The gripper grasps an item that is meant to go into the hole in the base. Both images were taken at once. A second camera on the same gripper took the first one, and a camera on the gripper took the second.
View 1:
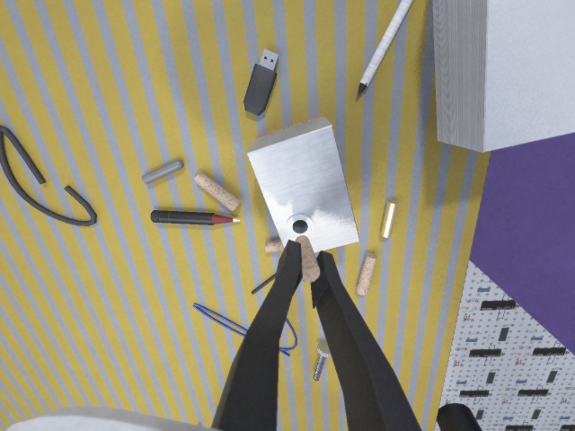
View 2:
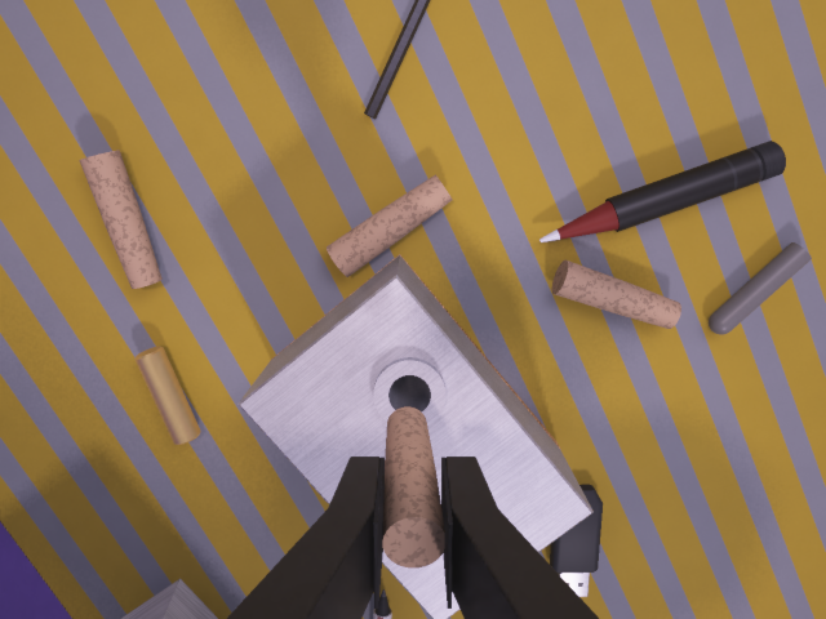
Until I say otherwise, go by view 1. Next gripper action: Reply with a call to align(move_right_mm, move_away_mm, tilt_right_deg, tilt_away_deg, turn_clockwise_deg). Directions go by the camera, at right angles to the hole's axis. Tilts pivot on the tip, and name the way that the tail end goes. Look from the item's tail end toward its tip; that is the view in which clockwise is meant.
align(-0.8, 0.2, -3, 11, 0)
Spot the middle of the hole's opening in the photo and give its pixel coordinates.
(300, 226)
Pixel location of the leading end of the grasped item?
(302, 242)
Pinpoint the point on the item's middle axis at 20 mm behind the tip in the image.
(304, 253)
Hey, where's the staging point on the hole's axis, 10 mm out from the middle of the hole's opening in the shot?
(300, 233)
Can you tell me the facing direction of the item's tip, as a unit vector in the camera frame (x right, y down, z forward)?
[-0.02, -0.27, 0.96]
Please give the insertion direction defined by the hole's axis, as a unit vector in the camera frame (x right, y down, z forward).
[0.01, -0.45, 0.89]
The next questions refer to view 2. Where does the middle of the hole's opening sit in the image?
(409, 395)
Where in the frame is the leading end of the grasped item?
(406, 424)
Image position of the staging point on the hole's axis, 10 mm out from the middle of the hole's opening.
(409, 406)
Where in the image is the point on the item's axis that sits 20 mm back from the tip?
(409, 470)
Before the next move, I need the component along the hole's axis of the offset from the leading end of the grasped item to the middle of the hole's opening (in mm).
22
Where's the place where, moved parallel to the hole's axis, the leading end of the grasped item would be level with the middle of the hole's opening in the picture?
(407, 397)
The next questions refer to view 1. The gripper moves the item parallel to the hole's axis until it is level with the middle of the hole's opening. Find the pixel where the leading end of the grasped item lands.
(301, 226)
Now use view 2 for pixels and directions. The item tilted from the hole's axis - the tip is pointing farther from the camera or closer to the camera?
Closer
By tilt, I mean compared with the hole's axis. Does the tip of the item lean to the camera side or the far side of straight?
It leans to the camera side, by 11.4°.
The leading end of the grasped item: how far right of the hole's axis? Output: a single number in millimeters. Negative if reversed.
-1
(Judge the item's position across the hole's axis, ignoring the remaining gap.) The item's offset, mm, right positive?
-1 mm
